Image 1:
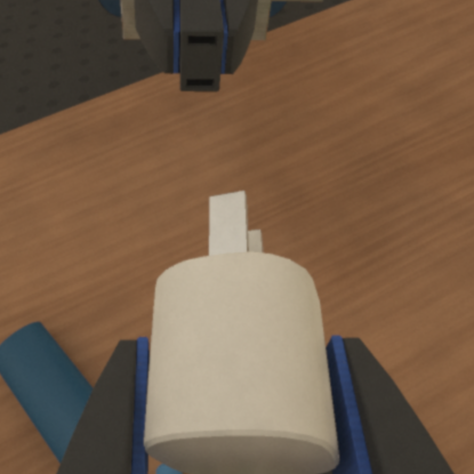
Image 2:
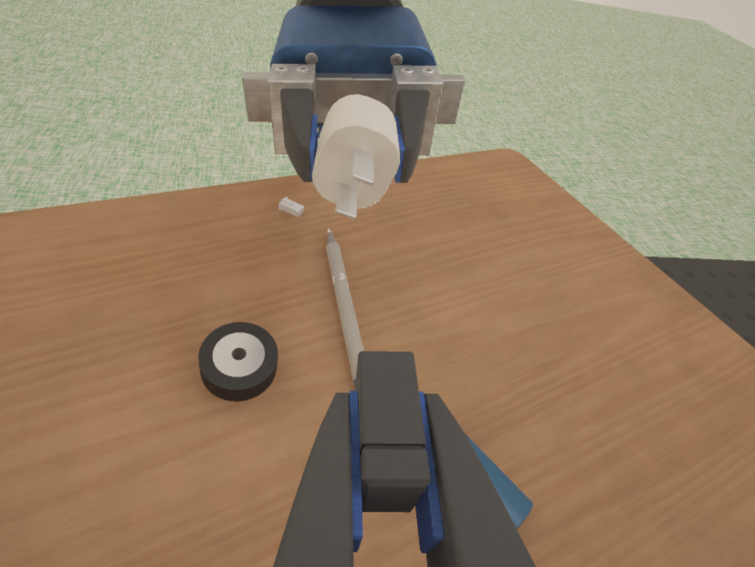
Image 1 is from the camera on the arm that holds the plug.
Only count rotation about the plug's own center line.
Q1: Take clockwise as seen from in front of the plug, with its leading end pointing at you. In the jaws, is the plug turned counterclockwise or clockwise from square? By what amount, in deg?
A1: clockwise, 20.1 degrees
